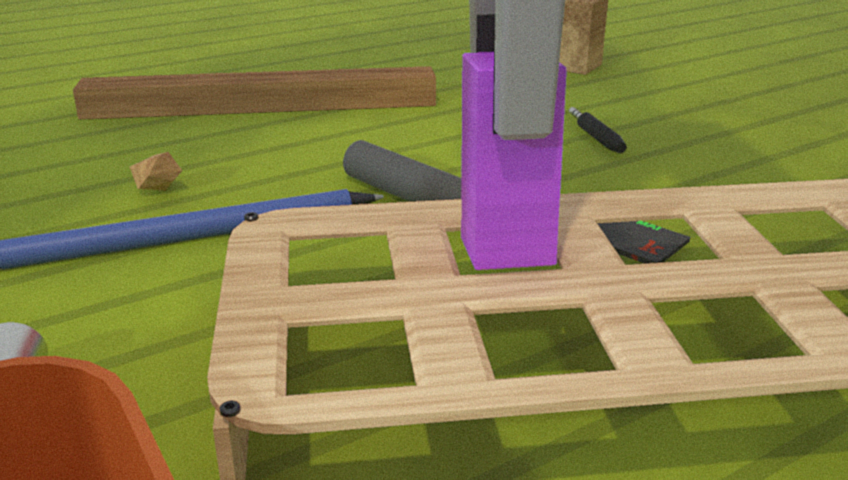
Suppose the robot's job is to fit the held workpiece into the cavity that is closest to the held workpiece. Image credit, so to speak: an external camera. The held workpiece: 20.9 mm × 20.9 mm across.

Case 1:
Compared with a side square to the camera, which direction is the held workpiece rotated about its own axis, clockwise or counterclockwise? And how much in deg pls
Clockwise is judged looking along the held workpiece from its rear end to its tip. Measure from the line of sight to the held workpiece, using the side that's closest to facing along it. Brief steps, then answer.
Across its tip, its midline runs from (469,254) to (543,249)
Square to the camera, that would run from (469,251) to (544,253)
So it's rolled about 13° counterclockwise
So: Counterclockwise, 13 deg

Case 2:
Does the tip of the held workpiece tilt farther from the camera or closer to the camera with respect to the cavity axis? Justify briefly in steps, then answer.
Tip at (506,252)
20 mm back along its center line: (508,180)
If it were straight, that would be at (510,182)
The difference has a component of 2.9 px farther from the camera
At about 1.59 px/mm, that's 2.9 / 1.59 = 1.8 mm
Its rear end leans asin(1.8 / 20) = 5° that way, so its tip points closer to the camera
So: Closer

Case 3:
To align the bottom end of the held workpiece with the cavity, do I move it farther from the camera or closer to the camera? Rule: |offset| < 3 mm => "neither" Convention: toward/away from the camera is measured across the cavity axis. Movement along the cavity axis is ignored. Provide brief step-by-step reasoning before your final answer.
Tip at (506,252), cavity at (501,243)
Gap along the axis ≈ 1.1 mm
Pushed straight in, it lands at (506,255)
Its miss has a component of 11.9 px closer to the camera
Scale that way ≈ 1.77 px/mm
Offset = 11.9 / 1.77 = 6.7 mm
So: Farther

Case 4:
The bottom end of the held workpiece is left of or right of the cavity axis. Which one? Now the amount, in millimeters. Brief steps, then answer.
Tip at (506,252), cavity at (501,243)
Gap along the axis ≈ 1.1 mm
Pushed straight in, it lands at (506,255)
Its miss has a component of 5.4 px right
Scale that way ≈ 3.75 px/mm
Offset = 5.4 / 3.75 = 1.4 mm
So: Right, 1.4 mm

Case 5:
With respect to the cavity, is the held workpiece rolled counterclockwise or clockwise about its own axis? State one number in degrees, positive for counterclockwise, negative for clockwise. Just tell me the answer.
0

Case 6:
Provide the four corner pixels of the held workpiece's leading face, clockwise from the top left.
(463,240), (534,235), (553,265), (476,270)

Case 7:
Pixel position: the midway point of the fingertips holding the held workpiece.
(508,121)

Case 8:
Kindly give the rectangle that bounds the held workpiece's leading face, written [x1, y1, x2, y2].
[463, 235, 553, 270]

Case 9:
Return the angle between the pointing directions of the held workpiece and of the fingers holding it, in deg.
0 deg

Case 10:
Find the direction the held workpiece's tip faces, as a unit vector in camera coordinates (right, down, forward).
[0.01, 0.92, 0.38]
